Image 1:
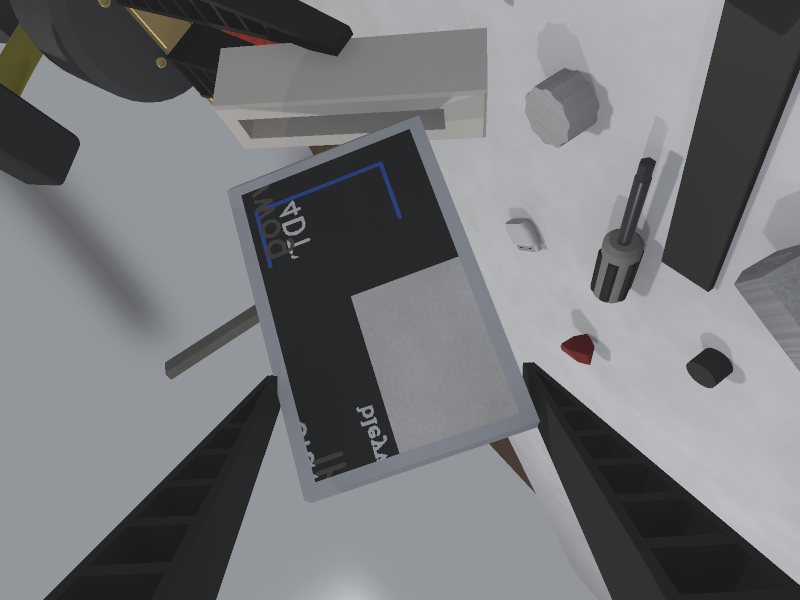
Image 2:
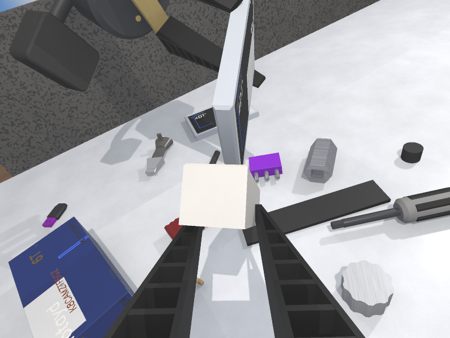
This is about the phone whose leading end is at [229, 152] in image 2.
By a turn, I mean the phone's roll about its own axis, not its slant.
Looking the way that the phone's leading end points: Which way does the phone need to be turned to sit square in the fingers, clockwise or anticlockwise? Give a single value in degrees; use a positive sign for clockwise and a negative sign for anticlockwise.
+9
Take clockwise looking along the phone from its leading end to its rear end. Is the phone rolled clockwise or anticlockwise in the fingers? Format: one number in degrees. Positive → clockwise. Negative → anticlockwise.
+9
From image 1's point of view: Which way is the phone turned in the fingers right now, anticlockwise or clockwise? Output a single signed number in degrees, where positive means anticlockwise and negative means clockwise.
+9
